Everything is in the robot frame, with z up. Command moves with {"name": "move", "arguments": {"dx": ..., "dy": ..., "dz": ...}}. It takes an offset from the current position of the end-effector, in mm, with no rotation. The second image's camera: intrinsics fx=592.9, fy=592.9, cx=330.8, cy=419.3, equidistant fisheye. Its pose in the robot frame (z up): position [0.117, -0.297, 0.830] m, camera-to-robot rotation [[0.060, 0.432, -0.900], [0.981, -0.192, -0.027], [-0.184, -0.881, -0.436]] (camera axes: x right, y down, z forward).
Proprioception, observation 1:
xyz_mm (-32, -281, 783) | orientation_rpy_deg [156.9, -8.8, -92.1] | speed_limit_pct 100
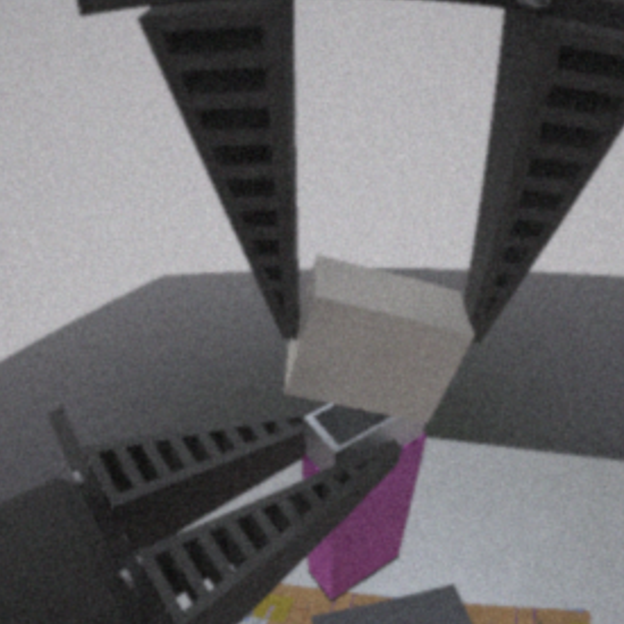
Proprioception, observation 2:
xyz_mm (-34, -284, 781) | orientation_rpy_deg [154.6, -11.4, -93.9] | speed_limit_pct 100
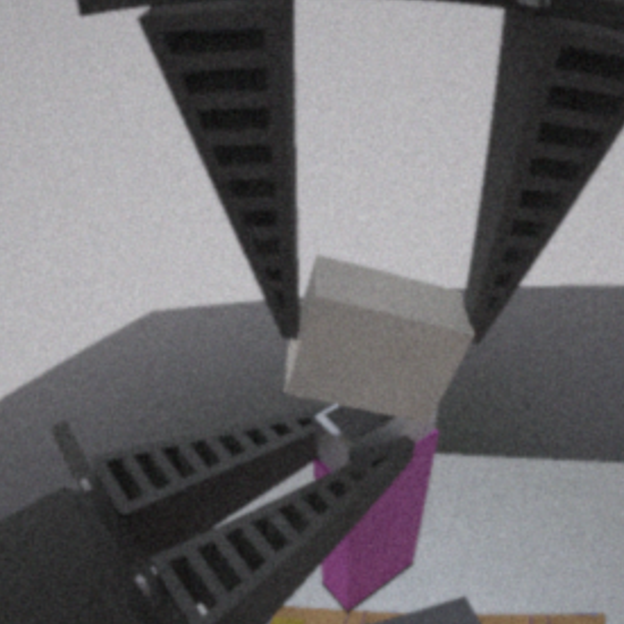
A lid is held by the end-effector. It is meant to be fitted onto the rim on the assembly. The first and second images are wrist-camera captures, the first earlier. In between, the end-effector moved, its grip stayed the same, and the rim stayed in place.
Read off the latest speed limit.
100%

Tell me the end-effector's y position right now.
-284 mm

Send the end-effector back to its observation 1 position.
{"name": "move", "arguments": {"dx": 2, "dy": 3, "dz": 2}}
